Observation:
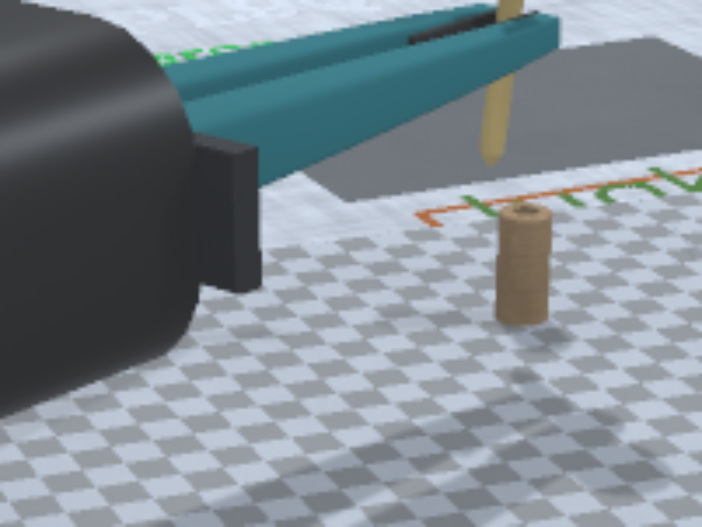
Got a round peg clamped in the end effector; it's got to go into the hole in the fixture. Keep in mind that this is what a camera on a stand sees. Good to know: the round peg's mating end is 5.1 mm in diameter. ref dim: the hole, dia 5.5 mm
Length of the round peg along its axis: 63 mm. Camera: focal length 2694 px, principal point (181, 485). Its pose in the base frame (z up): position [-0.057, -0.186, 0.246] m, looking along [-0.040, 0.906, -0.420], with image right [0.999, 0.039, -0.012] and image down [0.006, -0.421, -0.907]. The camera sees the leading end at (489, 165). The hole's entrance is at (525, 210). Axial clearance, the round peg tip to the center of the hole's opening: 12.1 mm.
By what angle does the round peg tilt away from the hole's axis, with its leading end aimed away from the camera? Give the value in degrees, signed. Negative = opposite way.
4
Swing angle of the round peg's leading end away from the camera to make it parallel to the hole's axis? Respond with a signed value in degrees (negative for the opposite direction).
-4
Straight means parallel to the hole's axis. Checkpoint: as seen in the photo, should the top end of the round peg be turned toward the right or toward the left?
left
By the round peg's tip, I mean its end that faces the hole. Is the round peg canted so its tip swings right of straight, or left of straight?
Left
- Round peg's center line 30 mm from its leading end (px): (508, 23)
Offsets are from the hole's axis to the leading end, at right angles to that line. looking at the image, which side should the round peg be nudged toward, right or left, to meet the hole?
right
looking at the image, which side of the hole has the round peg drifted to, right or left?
left
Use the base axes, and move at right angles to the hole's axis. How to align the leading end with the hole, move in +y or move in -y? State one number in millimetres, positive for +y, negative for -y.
7.1
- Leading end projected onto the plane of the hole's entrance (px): (487, 222)
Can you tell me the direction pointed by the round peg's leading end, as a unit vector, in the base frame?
[-0.08, 0.07, -0.99]
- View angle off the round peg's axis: 68°
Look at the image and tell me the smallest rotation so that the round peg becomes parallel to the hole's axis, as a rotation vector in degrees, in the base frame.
[-4, -4, 0]
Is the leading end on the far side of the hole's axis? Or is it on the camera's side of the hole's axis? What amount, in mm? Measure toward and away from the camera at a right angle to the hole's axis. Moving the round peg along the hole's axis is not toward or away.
Camera's side, 7.8 mm
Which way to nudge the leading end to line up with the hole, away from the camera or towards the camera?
Away
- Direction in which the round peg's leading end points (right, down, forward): [-0.06, 0.87, 0.48]
